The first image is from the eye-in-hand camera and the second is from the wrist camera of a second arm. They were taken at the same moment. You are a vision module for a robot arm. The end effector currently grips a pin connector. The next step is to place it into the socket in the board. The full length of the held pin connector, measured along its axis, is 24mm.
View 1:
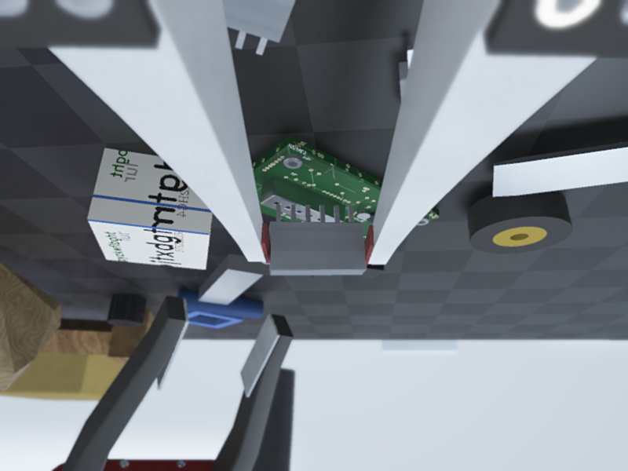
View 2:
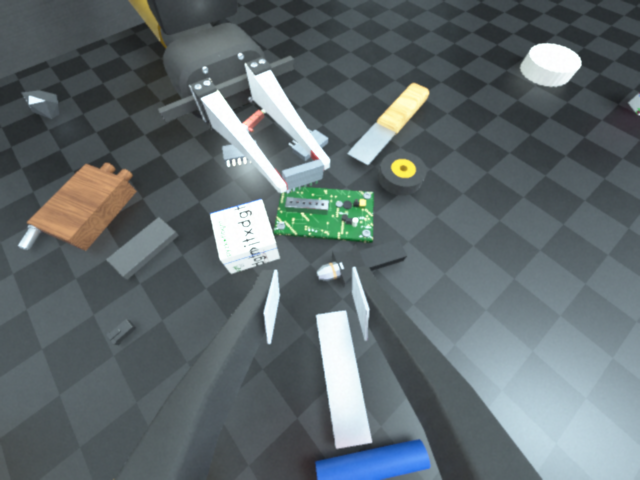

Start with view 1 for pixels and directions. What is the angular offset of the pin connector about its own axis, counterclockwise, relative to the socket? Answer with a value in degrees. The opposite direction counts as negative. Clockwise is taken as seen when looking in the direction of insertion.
+31.0

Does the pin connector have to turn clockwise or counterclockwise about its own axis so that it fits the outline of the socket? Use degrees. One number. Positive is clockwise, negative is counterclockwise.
+31.0

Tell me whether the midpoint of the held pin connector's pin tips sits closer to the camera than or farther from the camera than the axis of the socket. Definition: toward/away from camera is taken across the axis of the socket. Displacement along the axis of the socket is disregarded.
closer

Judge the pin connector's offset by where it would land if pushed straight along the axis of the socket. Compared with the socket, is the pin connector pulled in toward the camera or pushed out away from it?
Pulled in
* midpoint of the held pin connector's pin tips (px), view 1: (314, 205)

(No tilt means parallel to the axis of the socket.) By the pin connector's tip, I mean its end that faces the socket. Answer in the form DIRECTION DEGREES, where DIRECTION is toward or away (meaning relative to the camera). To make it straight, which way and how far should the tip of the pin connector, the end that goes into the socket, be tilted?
away 3.3

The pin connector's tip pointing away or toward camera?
toward
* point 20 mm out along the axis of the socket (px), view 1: (302, 264)
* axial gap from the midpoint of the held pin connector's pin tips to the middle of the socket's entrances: 3.0 mm
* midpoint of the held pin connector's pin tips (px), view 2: (302, 187)
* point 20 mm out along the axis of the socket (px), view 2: (306, 187)

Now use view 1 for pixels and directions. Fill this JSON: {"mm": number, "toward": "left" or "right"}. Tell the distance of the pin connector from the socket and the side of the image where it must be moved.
{"mm": 3.6, "toward": "left"}

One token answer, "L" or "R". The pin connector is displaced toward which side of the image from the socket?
R
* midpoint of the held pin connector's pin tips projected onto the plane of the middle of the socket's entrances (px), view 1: (314, 198)
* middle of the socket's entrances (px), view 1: (304, 214)
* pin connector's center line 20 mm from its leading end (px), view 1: (317, 260)
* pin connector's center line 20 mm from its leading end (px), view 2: (303, 171)
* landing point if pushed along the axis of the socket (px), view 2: (302, 189)

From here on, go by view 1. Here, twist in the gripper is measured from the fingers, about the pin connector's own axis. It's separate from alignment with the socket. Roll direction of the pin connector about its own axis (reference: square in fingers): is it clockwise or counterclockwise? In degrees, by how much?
clockwise, 8.6°
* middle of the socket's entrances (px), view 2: (307, 203)
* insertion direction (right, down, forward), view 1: [0.02, -0.92, 0.40]

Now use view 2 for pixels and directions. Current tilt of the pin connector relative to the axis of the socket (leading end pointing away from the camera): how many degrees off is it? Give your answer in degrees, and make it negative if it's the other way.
+0.9

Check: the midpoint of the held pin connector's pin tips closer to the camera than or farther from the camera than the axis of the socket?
farther
